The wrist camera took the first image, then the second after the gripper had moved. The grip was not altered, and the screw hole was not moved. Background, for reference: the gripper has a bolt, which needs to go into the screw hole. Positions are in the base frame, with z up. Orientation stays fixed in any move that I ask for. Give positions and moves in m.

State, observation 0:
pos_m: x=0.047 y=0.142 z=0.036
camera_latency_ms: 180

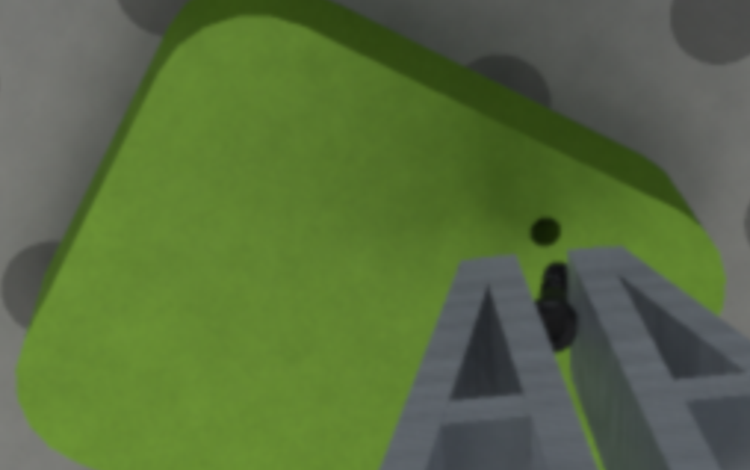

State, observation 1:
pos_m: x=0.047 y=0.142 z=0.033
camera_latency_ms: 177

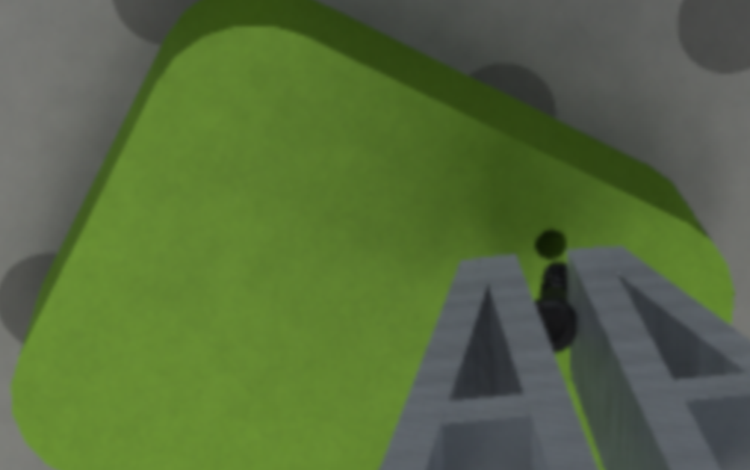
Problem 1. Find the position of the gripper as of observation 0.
x=0.047 y=0.142 z=0.036
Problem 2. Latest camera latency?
177 ms
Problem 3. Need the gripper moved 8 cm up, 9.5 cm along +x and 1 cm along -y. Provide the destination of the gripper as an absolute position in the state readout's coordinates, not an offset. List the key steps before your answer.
Now at x=0.047 y=0.142 z=0.033
Move by x=0.095 y=-0.010 z=0.080
x: 0.047 + 0.095 = 0.142
y: 0.142 - 0.010 = 0.132
z: 0.033 + 0.080 = 0.113
Final answer: x=0.142 y=0.132 z=0.113
